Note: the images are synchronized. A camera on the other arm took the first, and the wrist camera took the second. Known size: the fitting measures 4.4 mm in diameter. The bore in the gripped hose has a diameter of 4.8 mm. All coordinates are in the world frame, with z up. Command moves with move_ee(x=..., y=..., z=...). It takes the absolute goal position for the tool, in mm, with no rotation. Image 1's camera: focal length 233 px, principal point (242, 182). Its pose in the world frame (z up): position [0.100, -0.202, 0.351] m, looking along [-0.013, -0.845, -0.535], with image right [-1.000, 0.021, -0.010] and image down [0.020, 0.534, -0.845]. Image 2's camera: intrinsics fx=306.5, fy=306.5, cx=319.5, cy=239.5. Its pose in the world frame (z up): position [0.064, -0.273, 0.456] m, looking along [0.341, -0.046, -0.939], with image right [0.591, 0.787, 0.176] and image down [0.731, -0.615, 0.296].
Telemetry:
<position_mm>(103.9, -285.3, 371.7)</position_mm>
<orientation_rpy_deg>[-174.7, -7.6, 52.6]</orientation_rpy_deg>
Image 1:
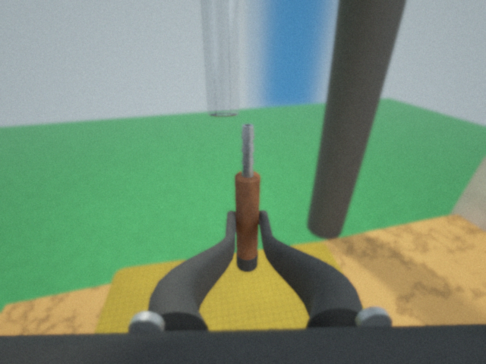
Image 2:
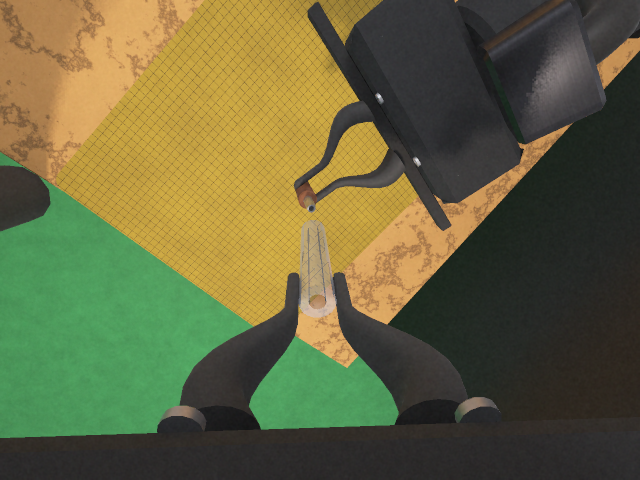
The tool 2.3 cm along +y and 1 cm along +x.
move_ee(x=113.9, y=-262.3, z=371.7)
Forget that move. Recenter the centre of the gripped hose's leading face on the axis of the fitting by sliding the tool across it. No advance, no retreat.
move_ee(x=96.1, y=-280.0, z=372.0)
